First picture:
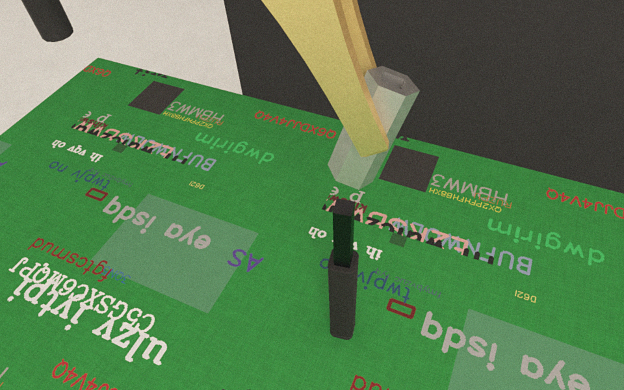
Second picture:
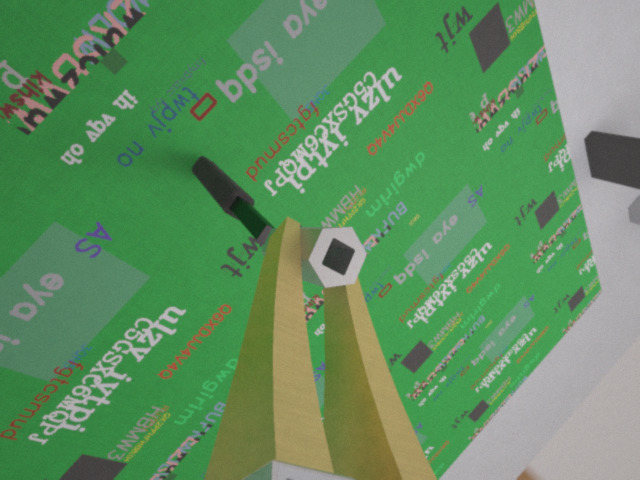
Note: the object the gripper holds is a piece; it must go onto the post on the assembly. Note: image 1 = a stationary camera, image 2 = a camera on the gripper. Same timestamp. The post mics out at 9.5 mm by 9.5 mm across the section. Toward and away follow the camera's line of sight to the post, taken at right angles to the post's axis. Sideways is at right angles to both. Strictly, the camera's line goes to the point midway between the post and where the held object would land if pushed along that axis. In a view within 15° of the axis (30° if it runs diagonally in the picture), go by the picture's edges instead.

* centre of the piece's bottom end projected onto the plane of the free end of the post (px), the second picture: [266, 230]
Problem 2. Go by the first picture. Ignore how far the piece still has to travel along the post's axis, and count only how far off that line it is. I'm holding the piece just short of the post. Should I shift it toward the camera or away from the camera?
I should shift it toward the camera.
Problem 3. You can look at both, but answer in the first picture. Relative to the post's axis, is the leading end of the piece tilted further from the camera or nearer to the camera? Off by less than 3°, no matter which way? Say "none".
nearer
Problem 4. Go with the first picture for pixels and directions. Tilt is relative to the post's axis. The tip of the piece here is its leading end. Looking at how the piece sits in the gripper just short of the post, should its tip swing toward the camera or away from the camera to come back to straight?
Its tip should swing 10° away from the camera.
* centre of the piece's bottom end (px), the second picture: [284, 249]
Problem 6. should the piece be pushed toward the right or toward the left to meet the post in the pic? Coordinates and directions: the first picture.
toward the left
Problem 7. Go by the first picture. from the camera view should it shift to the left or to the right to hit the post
to the left
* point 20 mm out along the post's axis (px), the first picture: [344, 180]
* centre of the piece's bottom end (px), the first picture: [350, 173]
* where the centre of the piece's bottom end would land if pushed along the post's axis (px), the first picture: [349, 203]
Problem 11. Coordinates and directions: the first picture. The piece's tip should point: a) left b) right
b
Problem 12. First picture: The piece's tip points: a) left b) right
a
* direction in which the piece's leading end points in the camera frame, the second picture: [-0.45, -0.03, 0.89]
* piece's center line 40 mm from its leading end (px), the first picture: [384, 100]
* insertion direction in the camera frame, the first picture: [0.05, 0.64, 0.77]
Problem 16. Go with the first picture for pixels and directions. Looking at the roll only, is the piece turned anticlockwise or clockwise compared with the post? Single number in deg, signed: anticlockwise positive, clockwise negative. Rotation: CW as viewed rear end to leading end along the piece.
+2
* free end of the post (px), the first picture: [343, 207]
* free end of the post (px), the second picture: [268, 236]
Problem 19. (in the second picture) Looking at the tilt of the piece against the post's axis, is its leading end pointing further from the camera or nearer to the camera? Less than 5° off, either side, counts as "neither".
further
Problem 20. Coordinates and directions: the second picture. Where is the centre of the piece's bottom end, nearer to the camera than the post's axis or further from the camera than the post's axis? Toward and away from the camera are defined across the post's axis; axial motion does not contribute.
nearer
